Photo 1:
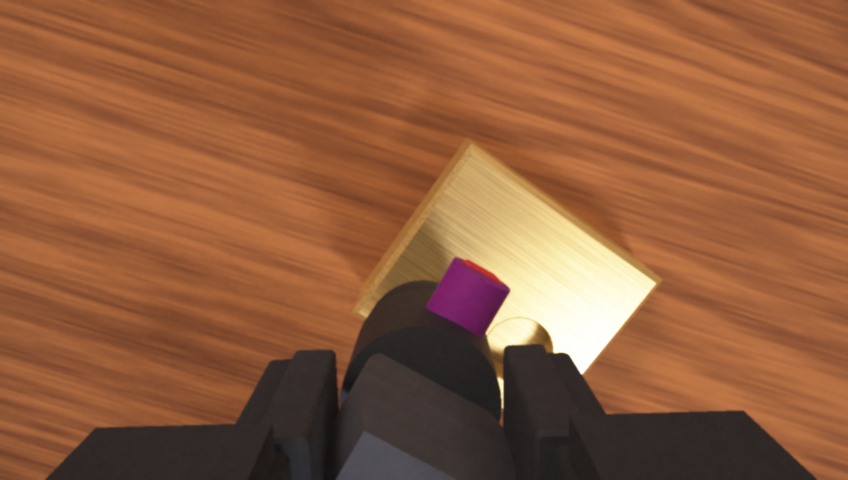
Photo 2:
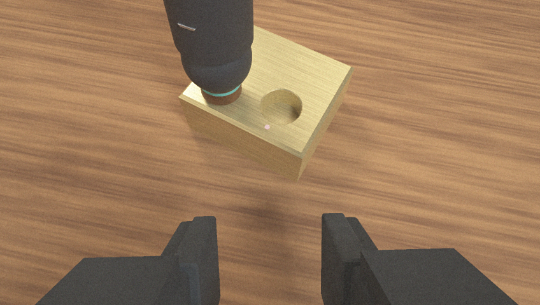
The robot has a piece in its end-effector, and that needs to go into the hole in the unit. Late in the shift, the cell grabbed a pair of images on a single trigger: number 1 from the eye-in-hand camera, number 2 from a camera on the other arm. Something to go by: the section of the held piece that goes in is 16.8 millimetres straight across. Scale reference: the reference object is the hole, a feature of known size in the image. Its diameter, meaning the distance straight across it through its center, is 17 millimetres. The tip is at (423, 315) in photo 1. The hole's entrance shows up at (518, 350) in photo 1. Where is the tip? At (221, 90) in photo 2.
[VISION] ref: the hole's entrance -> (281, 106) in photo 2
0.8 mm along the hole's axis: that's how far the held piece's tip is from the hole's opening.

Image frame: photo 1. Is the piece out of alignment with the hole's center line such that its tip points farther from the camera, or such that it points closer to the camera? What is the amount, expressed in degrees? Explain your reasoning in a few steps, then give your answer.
Tip at (423, 315)
50 mm back along its center line: (421, 395)
If it were straight, that would be at (416, 413)
The difference has a component of 16.4 px closer to the camera
At about 5.39 px/mm, that's 16.4 / 5.39 = 3.0 mm
Its rear end leans asin(3.0 / 50) = 3° that way, so its tip points farther from the camera
Answer: farther, 3 deg
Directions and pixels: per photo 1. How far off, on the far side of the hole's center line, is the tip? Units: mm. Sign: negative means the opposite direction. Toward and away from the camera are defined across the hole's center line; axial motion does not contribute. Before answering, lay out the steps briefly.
Photo 1: tip at (423, 315), hole at (518, 350)
Photo 2: tip at (221, 90), hole at (281, 106)
Let g be the gap along the axis, d the offset away from photo 1's camera, and s the offset to the right in photo 1
s ≈ -22.3 mm
In photo 1 it looks -14.4 mm out along the axis: 0.4 g + 0.9 d + 0.16 s = -14.4
In photo 2 it looks 4.3 mm out along the axis: 0.57 g - 0.78 d + 0.26 s = 4.3
Solving: g = 0.8 mm, d = -12.4 mm
Answer: -12.4
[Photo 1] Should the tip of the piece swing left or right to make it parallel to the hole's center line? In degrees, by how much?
right, 1 deg
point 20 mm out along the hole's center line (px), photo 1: (529, 385)
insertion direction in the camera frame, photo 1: [0.03, -0.22, 0.98]
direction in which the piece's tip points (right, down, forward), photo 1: [0.01, -0.16, 0.99]
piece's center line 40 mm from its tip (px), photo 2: (209, 5)
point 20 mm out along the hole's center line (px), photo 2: (284, 74)
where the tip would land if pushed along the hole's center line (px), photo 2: (221, 91)
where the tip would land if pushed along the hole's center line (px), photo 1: (424, 314)
